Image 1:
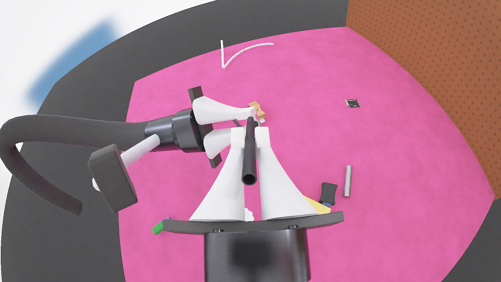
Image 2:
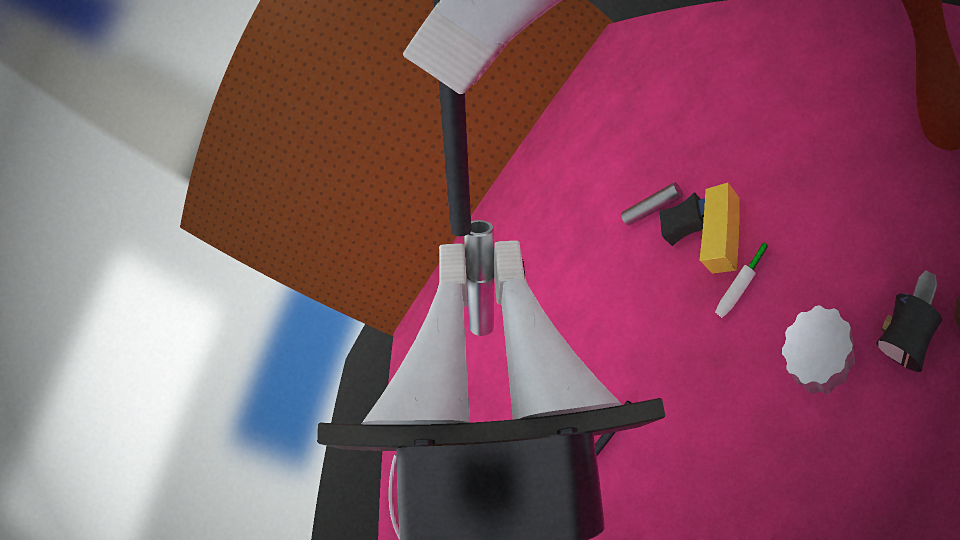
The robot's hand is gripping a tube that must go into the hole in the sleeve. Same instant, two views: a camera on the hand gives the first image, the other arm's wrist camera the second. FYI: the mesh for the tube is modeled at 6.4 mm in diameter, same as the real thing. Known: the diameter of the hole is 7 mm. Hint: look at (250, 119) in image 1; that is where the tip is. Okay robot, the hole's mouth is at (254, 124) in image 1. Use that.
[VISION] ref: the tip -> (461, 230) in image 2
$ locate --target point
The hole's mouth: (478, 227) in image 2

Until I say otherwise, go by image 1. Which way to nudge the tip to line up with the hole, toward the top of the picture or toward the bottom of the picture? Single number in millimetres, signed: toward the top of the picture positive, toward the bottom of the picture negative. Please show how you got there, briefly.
Tip at (250, 119), hole at (254, 124)
Gap along the axis ≈ 1.0 mm
Pushed straight in, it lands at (250, 119)
Its miss has a component of 5.1 px toward the top of the picture
Scale that way ≈ 1.06 px/mm
Offset = 5.1 / 1.06 = 4.8 mm
Answer: -4.8
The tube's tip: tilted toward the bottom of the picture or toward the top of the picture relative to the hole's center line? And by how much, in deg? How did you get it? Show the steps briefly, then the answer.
Tip at (250, 119)
50 mm back along its center line: (250, 137)
If it were straight, that would be at (252, 137)
The difference has a component of 0.1 px toward the bottom of the picture
At about 1.45 px/mm, that's 0.1 / 1.45 = 0.1 mm
Its back end leans asin(0.1 / 50) = 0° that way
Answer: 0°
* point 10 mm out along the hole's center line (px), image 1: (255, 127)
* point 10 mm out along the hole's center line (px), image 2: (477, 199)
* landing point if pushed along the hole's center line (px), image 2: (461, 233)
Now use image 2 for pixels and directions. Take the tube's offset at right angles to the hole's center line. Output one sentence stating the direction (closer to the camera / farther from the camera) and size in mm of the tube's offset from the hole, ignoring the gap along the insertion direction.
The tube is 3.0 mm closer to the camera.
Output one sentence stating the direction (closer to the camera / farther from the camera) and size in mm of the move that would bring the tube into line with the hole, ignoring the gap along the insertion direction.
Move it 3.0 mm farther from the camera.
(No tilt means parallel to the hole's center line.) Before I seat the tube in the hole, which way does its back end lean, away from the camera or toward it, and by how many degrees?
Toward the camera, by 2 degrees.
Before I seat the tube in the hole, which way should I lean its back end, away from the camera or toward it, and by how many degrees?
Away from the camera, by 2 degrees.
